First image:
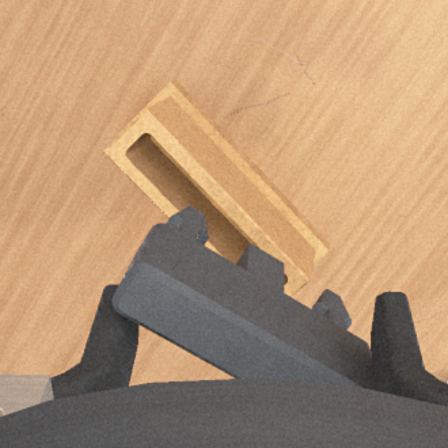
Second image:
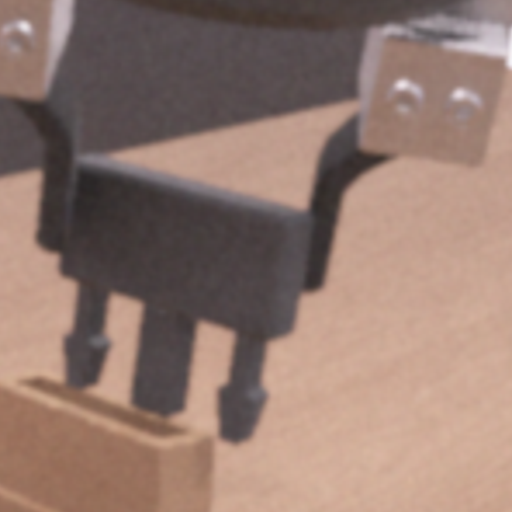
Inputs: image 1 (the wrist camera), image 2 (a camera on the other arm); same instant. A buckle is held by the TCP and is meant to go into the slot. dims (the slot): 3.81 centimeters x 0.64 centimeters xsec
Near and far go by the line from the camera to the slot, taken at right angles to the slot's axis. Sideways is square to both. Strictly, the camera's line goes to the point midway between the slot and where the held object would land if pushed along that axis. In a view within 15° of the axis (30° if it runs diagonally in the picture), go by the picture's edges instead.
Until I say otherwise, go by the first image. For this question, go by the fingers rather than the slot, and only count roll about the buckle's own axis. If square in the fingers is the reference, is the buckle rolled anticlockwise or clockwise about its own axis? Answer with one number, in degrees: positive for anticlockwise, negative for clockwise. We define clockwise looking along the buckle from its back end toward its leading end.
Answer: -31
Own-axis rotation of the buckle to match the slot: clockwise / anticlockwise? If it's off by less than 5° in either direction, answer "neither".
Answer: clockwise
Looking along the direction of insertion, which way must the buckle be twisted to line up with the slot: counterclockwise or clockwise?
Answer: clockwise
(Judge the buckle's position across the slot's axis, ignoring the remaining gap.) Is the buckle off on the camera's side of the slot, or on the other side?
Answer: the other side
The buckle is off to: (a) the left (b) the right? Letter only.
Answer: b
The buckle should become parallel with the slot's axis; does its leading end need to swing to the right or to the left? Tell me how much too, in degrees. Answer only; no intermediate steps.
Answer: 6° right
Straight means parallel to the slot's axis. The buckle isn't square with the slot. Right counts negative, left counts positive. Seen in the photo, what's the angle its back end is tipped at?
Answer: -6°
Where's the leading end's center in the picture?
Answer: (259, 263)
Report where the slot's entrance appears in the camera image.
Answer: (208, 218)
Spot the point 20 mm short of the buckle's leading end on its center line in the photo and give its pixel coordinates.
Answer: (255, 309)
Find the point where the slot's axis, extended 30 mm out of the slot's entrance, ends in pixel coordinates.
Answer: (169, 275)
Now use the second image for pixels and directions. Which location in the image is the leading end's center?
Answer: (156, 410)
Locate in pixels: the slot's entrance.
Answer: (98, 405)
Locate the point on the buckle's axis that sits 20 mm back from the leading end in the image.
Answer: (174, 289)
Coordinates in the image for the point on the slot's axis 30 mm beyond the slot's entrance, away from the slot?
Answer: (103, 224)
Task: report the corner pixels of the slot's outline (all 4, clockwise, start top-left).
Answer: (11, 381), (40, 375), (191, 432), (161, 439)
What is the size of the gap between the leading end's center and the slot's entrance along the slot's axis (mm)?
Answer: 2
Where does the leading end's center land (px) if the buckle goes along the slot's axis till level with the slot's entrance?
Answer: (156, 423)
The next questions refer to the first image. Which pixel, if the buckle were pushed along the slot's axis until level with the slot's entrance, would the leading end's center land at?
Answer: (260, 260)
